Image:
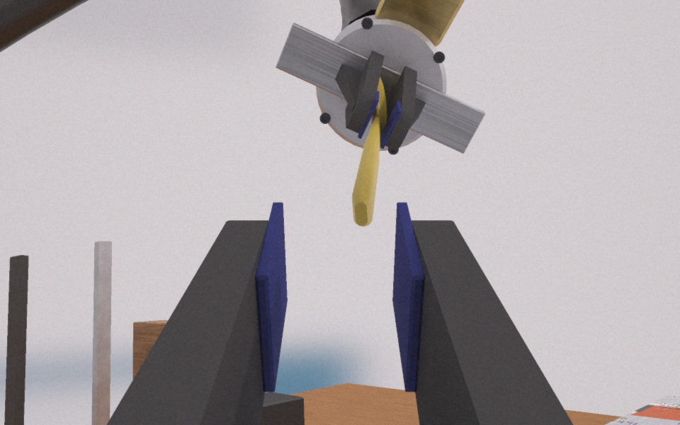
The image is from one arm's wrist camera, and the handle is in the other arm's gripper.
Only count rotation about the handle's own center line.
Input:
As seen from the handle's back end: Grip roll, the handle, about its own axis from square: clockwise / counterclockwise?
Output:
clockwise
